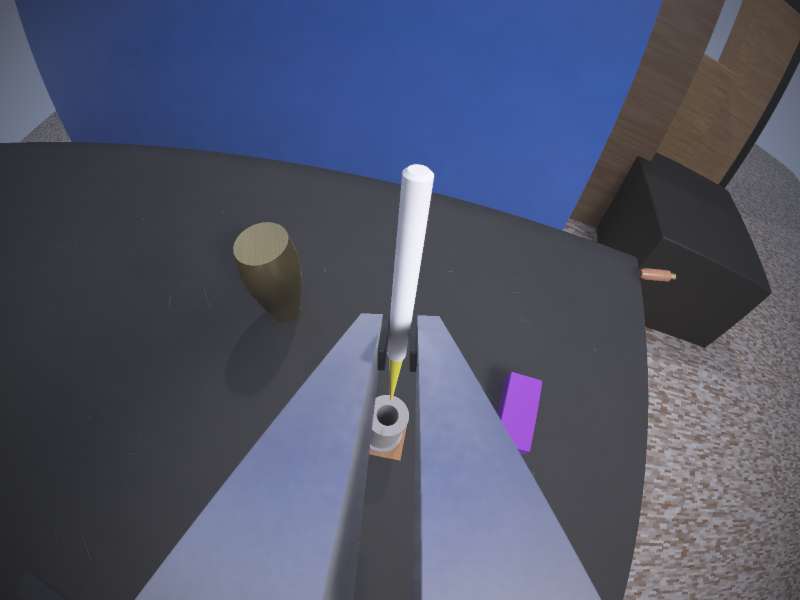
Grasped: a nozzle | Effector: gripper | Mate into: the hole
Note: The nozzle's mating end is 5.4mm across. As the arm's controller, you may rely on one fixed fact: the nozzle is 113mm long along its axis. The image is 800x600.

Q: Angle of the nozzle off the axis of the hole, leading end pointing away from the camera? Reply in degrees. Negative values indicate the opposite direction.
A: -6
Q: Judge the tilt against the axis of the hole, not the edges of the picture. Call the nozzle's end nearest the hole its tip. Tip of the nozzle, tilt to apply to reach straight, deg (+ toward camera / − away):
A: -6°
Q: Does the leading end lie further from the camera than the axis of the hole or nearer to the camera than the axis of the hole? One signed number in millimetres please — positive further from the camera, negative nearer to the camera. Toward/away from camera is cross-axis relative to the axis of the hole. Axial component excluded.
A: 3.9
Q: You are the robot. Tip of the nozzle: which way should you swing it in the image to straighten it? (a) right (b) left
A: b
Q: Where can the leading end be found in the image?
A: (391,399)
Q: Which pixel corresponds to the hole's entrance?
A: (387,415)
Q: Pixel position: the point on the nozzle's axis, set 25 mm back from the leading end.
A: (394,373)
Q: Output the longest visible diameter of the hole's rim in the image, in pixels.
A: 22
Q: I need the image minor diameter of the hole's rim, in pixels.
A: 21
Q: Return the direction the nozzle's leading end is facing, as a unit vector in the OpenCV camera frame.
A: [-0.07, 0.64, 0.76]
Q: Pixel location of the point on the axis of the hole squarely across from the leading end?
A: (390,407)
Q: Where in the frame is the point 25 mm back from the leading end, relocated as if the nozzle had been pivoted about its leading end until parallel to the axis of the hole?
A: (397,381)
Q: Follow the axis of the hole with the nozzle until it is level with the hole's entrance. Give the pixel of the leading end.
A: (388,407)
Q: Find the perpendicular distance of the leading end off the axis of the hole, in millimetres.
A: 4.0
